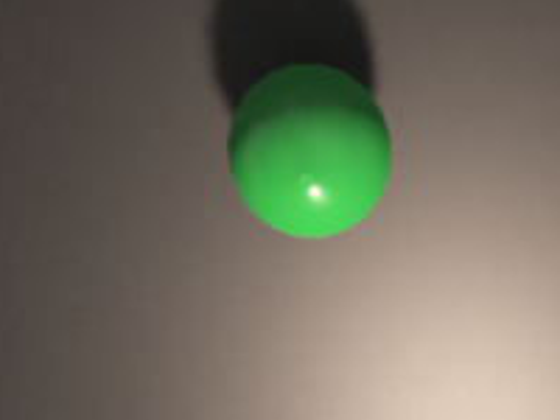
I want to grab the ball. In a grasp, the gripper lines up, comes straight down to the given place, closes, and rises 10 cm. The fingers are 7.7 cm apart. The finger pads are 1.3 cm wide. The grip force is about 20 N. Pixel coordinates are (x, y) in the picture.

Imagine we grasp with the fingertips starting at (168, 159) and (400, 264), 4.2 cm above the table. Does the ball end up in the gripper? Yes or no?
No
